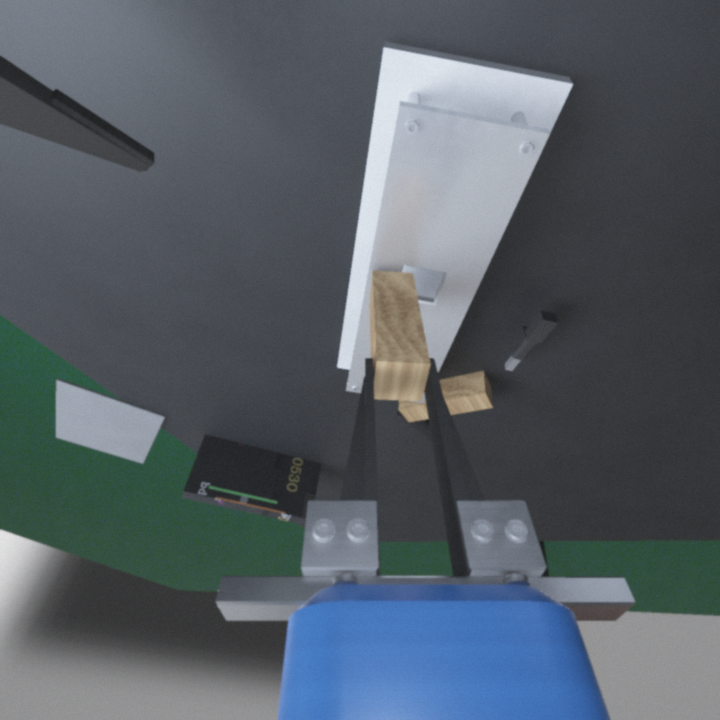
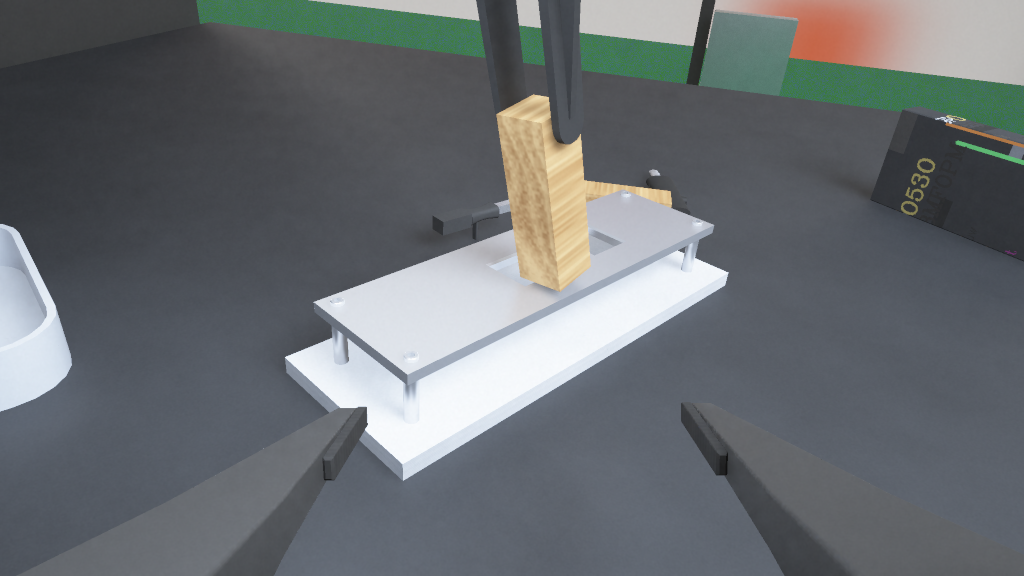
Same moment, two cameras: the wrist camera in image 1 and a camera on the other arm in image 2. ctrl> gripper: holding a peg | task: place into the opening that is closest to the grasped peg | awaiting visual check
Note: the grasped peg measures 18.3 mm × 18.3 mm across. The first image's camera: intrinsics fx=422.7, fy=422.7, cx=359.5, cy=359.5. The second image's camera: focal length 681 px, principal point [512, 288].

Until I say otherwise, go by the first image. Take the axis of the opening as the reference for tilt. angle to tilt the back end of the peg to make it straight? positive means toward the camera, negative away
-10°

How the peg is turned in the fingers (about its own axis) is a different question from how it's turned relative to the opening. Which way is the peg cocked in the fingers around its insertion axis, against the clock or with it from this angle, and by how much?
With the clock, 4°

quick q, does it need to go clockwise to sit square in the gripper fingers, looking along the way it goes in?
no

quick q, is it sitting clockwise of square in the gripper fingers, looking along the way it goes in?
yes

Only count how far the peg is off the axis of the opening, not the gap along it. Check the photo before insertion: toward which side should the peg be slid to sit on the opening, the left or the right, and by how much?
The right, 13.2 mm

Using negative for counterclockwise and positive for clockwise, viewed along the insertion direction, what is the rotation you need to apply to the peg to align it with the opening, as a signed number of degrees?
+4°

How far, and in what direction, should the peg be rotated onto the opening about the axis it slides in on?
4 degrees clockwise

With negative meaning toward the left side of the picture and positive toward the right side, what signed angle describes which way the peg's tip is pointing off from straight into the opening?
-7°

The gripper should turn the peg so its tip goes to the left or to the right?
So the tip goes to the right.
